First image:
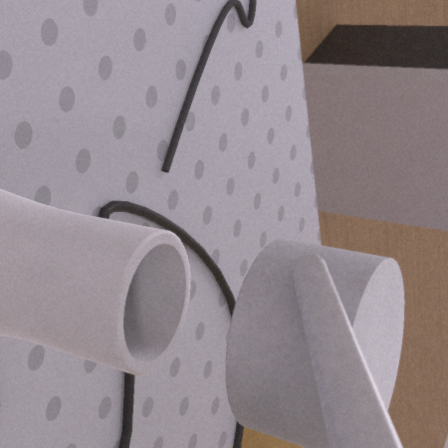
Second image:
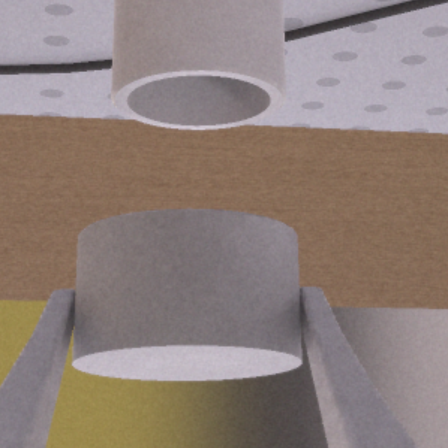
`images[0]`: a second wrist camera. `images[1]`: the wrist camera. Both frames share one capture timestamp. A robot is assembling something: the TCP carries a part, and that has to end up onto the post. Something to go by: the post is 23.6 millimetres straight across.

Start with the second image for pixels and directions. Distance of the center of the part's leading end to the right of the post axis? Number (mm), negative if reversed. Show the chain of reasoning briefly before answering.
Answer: Leading end at (188, 237), post at (198, 101)
Gap along the axis ≈ 18.3 mm
Pushed straight on, it lands at (188, 104)
Its miss has a component of 10.4 px left
Scale that way ≈ 7.4 px/mm
Offset = 10.4 / 7.4 = 1.4 mm
Answer: -1.4
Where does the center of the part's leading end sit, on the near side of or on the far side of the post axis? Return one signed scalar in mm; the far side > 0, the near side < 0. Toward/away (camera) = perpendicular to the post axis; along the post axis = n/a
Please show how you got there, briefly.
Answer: The second image: leading end at (188, 237), post at (198, 101)
The first image: leading end at (267, 331), post at (156, 302)
Let g be the gap along the axis, d the offset away from the second image's camera, and s the offset to the right in the second image
s ≈ -1.4 mm
In the second image it looks 17.5 mm out along the axis: 0.94 g + 0.35 d = 17.5
In the first image it looks 0.1 mm across the axis (down is positive): -0.81 d - 0.59 s = 0.1
Solving: g = 18.3 mm, d = 0.9 mm
Answer: +0.9
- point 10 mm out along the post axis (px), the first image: (212, 317)
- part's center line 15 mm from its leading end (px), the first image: (368, 357)
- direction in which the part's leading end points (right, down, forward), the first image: [-0.80, -0.11, 0.59]
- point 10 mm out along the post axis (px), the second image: (198, 173)
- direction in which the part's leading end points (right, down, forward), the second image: [-0.01, -0.90, 0.43]
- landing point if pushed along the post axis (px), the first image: (161, 304)
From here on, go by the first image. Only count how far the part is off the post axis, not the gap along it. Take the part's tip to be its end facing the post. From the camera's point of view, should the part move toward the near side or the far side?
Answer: Toward the near side.
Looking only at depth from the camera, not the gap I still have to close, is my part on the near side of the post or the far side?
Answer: It's on the far side.
